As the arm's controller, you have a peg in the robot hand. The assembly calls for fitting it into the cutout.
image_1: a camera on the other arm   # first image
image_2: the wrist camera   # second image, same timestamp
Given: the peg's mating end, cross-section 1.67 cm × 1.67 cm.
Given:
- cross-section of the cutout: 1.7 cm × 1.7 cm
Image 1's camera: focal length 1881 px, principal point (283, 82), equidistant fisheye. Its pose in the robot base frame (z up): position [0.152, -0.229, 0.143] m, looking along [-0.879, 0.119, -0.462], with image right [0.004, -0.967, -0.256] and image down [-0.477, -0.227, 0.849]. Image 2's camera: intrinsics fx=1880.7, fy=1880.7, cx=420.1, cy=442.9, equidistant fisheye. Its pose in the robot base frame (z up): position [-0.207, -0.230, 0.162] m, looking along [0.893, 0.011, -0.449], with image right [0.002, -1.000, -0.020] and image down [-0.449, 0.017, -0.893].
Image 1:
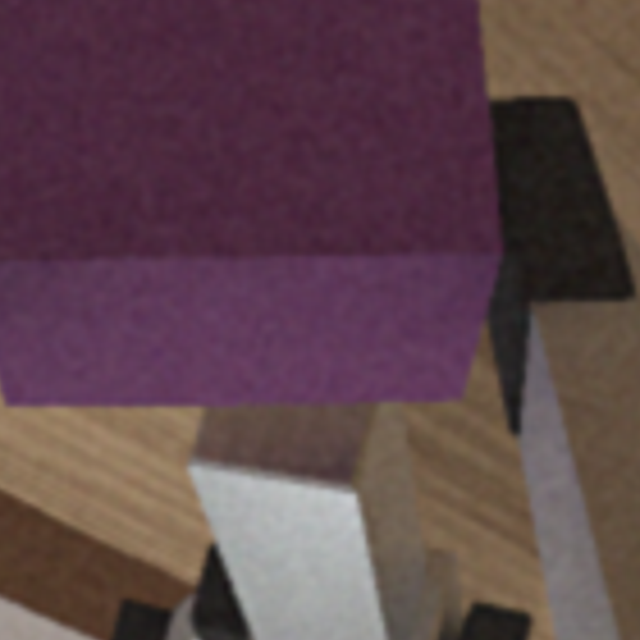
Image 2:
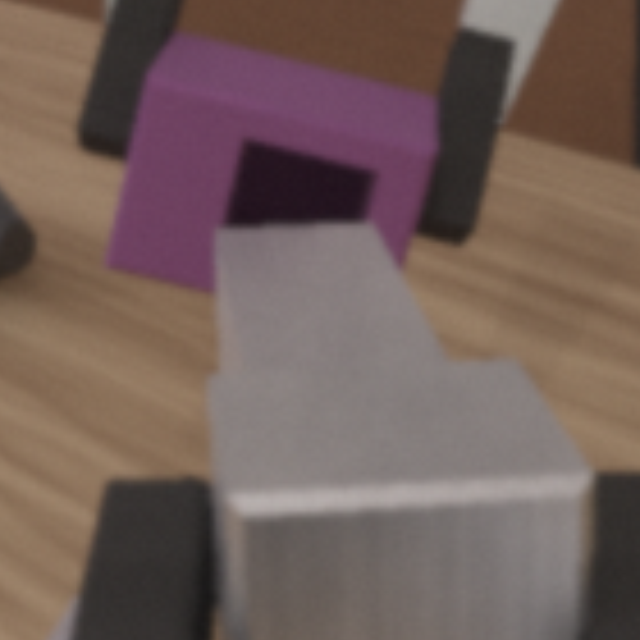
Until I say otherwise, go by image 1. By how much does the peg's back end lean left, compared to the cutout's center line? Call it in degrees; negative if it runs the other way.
-8
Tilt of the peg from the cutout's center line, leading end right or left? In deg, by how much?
left, 8 degrees
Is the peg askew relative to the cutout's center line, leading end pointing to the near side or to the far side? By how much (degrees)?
far side, 5 degrees
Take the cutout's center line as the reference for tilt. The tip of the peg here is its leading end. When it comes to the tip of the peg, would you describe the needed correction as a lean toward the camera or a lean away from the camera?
Toward
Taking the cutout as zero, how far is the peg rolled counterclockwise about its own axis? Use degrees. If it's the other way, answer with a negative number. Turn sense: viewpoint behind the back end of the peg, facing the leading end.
15
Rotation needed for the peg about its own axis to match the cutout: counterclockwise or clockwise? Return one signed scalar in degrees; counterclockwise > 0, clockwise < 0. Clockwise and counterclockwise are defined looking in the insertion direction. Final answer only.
-15
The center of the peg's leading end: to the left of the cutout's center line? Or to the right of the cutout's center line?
right
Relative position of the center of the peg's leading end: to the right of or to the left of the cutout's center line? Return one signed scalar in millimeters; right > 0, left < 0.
2
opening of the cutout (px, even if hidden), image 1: (274, 262)
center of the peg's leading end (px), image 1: (290, 400)
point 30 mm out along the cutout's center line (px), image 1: (270, 397)
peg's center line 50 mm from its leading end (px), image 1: (339, 589)
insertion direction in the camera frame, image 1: [0.02, -0.52, -0.85]
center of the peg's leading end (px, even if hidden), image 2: (294, 300)
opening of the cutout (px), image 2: (294, 219)
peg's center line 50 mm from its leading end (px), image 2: (349, 462)
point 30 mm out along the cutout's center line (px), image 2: (276, 301)
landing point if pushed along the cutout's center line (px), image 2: (311, 219)
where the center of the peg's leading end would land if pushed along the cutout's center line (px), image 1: (298, 267)
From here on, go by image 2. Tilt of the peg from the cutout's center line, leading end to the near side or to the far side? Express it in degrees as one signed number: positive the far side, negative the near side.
6
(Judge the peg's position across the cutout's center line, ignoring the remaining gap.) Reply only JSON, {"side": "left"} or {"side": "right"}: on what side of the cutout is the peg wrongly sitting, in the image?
{"side": "right"}
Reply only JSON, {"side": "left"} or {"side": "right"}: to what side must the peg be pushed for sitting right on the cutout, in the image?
{"side": "left"}
